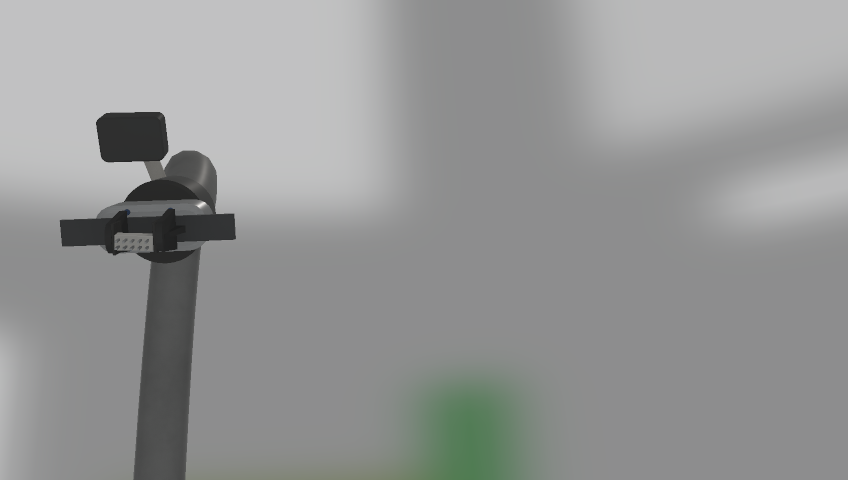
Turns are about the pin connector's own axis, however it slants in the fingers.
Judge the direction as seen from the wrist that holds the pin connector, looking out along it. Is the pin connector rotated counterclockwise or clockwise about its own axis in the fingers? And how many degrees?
counterclockwise, 4°

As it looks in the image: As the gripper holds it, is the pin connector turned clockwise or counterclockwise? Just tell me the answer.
clockwise

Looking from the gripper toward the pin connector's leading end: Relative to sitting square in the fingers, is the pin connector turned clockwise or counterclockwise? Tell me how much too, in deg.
counterclockwise, 4°

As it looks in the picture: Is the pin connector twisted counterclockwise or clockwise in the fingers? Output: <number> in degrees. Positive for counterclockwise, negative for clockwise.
-4
